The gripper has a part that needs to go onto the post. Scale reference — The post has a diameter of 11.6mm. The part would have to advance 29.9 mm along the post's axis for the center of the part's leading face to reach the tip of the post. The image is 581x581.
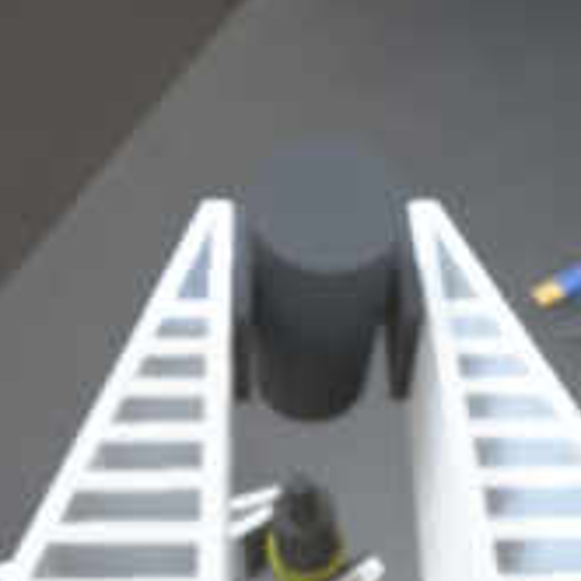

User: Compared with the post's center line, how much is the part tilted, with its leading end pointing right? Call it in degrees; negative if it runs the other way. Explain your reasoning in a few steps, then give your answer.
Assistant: Leading end at (310,371)
30 mm back along its center line: (323,249)
If it were straight, that would be at (298,213)
The difference has a component of 21.1 px right
At about 9.79 px/mm, that's 21.1 / 9.79 = 2.2 mm
Its rear end leans asin(2.2 / 30) = 4° that way, so its leading end points left
So: -4
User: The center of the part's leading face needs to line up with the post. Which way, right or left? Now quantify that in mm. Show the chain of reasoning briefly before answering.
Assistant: Leading end at (310,371), post at (299,482)
Gap along the axis ≈ 29.9 mm
Pushed straight on, it lands at (319,476)
Its miss has a component of 20.3 px right
Scale that way ≈ 6.51 px/mm
Offset = 20.3 / 6.51 = 3.1 mm
So: 3.1 mm left
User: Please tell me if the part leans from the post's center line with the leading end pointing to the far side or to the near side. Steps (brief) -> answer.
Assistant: If it were straight, the part would be seen about 33° from end-on
It's seen about 24° from end-on
Its rear end leans 33 - 24 = 9° to the near side, so its leading end points to the far side
So: far side
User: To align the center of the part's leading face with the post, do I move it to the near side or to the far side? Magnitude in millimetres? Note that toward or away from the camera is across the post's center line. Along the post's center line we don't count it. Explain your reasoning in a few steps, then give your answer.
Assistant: Leading end at (310,371), post at (299,482)
Gap along the axis ≈ 29.9 mm
Pushed straight on, it lands at (319,476)
Its miss has a component of 4.3 px to the far side
Scale that way ≈ 5.82 px/mm
Offset = 4.3 / 5.82 = 0.7 mm
So: 0.7 mm to the near side
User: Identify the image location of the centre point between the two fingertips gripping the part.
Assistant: (318,251)
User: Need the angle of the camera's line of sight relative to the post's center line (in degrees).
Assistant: 27
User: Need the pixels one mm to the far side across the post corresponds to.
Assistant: 5.8
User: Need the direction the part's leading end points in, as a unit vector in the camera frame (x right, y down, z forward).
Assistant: [-0.03, 0.35, 0.94]
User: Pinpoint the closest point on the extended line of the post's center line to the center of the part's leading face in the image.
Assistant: (286,378)
